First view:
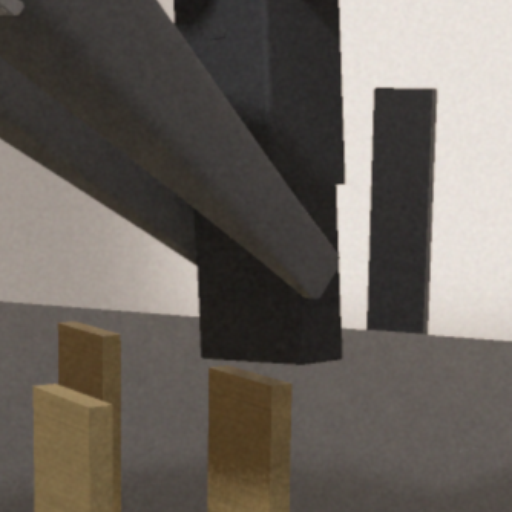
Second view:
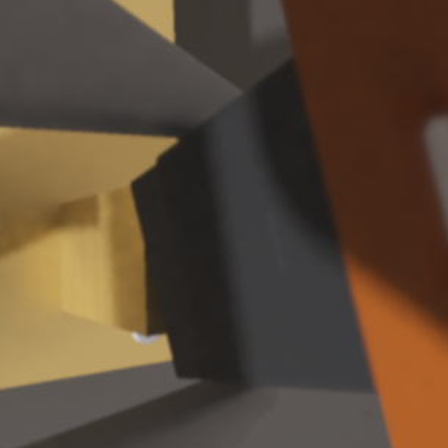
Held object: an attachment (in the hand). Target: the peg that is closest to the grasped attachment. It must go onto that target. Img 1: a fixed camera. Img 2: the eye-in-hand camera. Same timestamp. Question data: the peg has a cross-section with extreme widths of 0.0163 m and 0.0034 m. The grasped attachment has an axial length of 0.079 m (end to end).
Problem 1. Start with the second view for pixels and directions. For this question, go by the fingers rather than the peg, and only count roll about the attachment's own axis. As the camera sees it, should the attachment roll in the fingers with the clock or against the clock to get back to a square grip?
with the clock
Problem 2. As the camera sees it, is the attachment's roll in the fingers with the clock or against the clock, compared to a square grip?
against the clock
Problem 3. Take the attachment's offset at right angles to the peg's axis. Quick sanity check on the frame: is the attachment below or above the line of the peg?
Below
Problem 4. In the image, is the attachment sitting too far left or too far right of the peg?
Right
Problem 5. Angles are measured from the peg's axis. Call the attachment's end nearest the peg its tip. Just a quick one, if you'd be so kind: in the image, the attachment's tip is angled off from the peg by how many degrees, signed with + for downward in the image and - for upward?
+6°
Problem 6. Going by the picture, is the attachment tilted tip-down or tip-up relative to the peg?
tip-down
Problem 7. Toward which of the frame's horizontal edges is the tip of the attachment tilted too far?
Toward the bottom edge
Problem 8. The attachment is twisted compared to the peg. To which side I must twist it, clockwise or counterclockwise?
Clockwise
